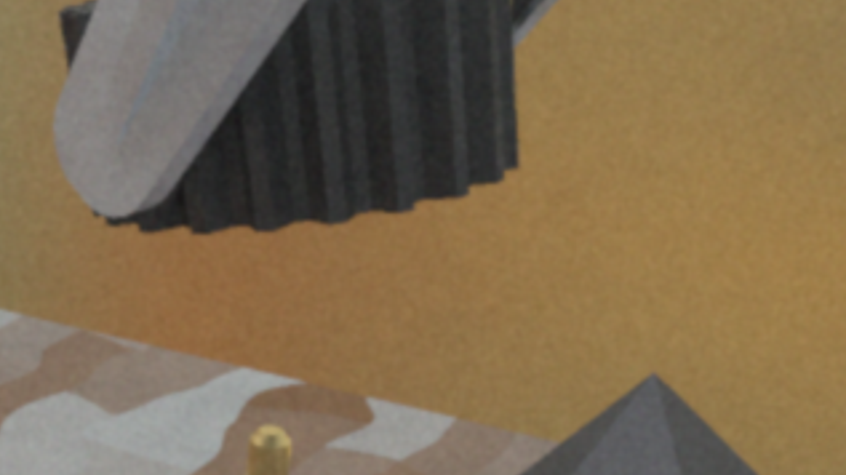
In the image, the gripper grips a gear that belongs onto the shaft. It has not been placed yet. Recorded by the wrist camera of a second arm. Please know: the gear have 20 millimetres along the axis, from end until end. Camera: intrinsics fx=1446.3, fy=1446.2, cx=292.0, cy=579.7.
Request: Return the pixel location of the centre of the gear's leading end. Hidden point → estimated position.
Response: (304, 182)
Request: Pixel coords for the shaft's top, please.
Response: (271, 430)
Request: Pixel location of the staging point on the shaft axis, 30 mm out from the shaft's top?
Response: (293, 174)
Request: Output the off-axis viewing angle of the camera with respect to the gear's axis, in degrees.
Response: 80
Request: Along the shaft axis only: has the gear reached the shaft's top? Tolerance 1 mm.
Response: no
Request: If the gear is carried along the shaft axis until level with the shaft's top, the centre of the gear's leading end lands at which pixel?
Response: (281, 434)
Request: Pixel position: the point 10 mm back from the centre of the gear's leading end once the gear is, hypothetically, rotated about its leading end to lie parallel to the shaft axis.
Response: (313, 86)
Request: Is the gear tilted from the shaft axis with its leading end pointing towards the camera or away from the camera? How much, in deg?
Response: 2° towards
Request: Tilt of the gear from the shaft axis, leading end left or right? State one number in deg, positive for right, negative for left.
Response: +12
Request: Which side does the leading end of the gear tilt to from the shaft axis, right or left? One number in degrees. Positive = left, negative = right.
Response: -12
